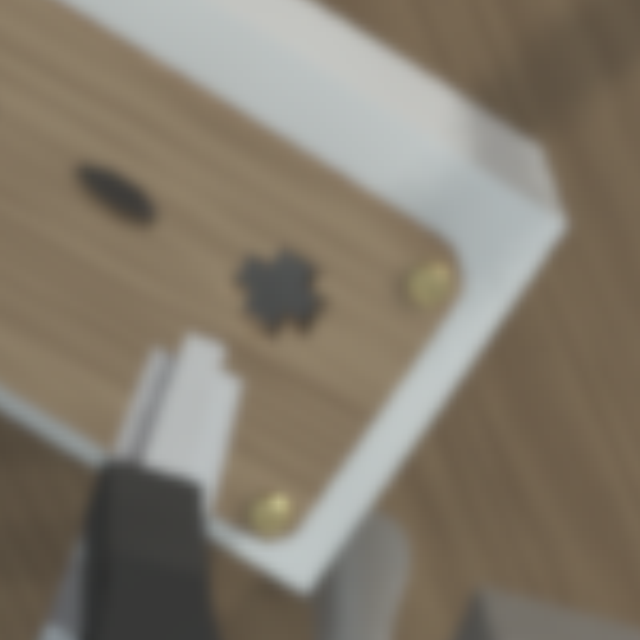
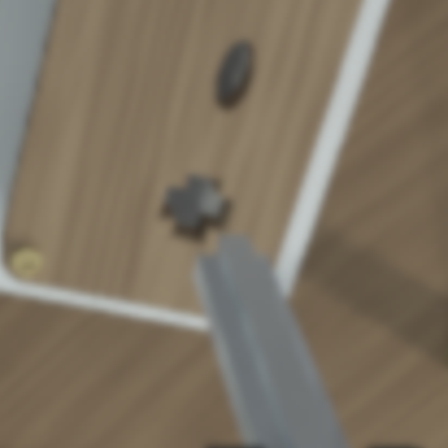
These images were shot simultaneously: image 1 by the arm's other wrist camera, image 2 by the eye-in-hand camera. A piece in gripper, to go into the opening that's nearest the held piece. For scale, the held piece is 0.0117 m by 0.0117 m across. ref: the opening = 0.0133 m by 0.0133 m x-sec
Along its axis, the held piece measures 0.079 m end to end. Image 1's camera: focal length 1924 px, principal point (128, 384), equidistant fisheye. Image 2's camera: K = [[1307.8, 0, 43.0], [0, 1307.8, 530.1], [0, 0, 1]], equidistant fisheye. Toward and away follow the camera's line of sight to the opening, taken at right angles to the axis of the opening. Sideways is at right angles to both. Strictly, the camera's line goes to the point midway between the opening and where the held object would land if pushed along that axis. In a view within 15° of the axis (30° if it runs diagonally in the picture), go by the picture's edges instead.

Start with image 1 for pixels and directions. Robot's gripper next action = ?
Turn the piece 13 degrees clockwise, as seen from its tail end. Move the piece 0.80 cm right. Then slide it straight in.

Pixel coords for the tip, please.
(192, 380)

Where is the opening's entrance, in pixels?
(275, 296)

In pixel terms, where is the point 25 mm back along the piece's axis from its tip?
(169, 452)

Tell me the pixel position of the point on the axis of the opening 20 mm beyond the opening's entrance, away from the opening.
(266, 337)

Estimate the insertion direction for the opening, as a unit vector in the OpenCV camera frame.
[0.14, -0.33, 0.93]

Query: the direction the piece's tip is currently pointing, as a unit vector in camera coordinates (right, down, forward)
[0.14, -0.33, 0.93]

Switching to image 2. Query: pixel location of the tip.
(229, 266)

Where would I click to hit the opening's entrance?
(195, 208)

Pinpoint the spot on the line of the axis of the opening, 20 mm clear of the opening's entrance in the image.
(210, 249)

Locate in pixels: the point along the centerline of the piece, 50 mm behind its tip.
(288, 427)

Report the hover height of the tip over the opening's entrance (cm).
4.41 cm

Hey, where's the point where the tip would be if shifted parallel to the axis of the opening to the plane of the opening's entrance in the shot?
(193, 170)

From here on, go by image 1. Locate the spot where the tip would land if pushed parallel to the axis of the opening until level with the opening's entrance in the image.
(223, 283)
